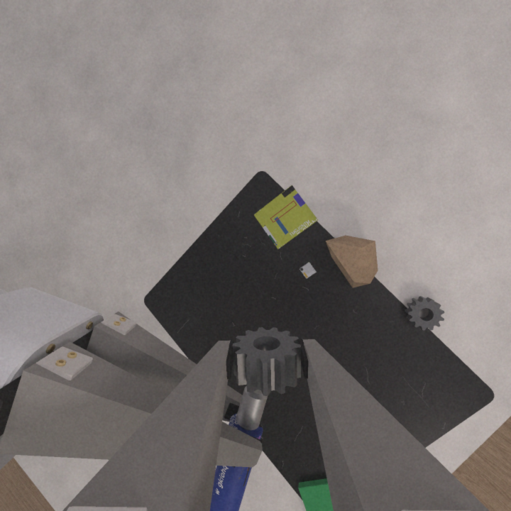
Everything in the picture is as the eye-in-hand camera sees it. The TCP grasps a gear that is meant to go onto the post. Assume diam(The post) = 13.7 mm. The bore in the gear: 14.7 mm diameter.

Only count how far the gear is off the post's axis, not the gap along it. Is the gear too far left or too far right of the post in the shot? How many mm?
Right, 2.9 mm

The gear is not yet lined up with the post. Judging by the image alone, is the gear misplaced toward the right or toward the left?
Toward the right

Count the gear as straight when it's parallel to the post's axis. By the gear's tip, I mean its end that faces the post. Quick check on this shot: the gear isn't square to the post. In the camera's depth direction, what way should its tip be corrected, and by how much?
Toward the camera, 10.4°

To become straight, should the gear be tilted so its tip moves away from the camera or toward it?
It should be tilted so its tip moves toward the camera.

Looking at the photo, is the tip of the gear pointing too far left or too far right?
It's pointing too far right.

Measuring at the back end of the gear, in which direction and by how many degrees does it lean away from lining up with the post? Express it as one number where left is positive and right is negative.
+15.7°

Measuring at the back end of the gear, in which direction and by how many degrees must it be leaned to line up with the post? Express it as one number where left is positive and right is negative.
-15.7°

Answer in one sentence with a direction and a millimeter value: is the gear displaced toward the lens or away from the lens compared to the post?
It is displaced 3.4 mm toward the lens.
